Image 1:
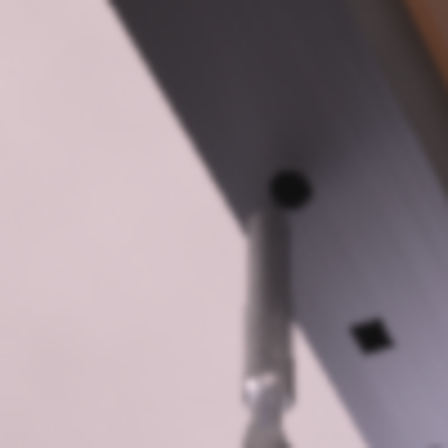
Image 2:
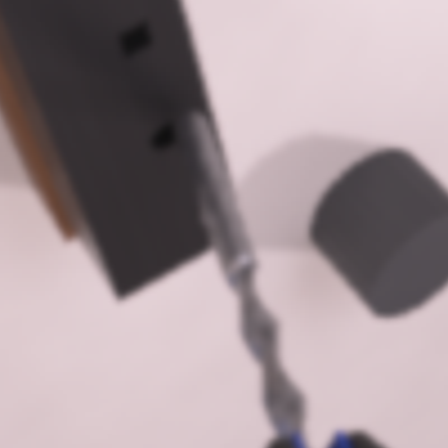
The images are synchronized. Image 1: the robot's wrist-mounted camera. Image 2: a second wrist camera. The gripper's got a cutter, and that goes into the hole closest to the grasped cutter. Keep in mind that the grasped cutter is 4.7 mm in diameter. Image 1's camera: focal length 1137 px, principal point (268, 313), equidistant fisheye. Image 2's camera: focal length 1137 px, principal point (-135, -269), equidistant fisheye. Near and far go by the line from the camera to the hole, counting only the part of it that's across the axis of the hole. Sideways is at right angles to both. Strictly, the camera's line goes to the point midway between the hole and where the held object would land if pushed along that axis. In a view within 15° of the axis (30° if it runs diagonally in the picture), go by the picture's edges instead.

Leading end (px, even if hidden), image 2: (190, 123)
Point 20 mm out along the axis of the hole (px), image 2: (233, 221)
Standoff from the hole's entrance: 2.2 mm
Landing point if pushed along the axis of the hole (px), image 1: (274, 216)
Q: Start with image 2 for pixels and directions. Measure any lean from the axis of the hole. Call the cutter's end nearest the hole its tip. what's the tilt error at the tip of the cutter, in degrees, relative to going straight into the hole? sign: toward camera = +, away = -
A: -10.9°
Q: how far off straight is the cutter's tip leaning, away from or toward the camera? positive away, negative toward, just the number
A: +10.9°
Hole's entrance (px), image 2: (166, 136)
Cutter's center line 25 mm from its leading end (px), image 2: (230, 238)
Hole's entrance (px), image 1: (290, 189)
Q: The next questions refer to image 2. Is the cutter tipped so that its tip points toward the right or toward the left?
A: Its tip points toward the right.
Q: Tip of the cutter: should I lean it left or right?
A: Left.
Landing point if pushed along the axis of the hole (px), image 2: (182, 115)
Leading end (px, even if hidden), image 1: (269, 225)
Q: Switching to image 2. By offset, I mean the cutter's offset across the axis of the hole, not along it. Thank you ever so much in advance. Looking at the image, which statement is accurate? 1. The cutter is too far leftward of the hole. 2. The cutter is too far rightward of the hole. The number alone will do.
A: 2
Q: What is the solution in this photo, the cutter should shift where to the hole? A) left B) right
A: A
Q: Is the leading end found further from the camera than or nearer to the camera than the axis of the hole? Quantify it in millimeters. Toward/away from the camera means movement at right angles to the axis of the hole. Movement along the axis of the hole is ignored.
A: Nearer, 1.4 mm
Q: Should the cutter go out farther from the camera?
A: Yes
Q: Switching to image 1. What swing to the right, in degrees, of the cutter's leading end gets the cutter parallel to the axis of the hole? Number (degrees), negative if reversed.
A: 14.3
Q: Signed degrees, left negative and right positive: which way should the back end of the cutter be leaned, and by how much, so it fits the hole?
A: -14.3°
